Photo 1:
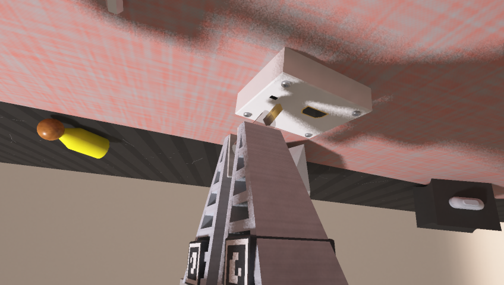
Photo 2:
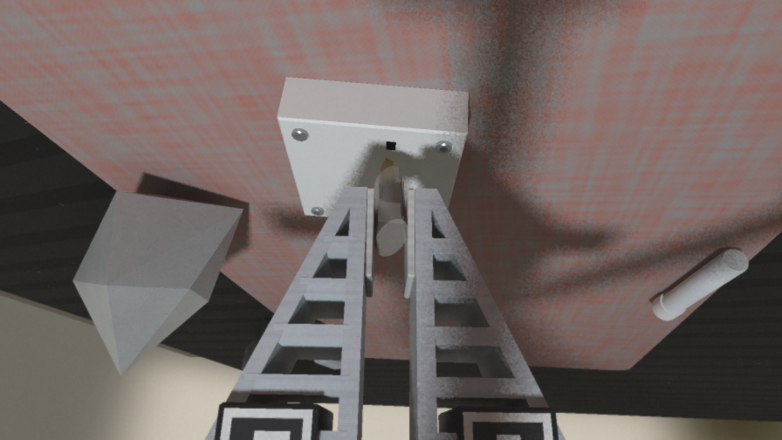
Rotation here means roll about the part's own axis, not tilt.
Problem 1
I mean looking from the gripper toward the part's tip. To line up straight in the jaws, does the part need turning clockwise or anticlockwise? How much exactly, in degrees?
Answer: 25.1° anticlockwise
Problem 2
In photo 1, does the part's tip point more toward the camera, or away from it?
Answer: away
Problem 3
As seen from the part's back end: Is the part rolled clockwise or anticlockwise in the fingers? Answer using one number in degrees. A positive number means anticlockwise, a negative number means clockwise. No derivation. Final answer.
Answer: -25.1
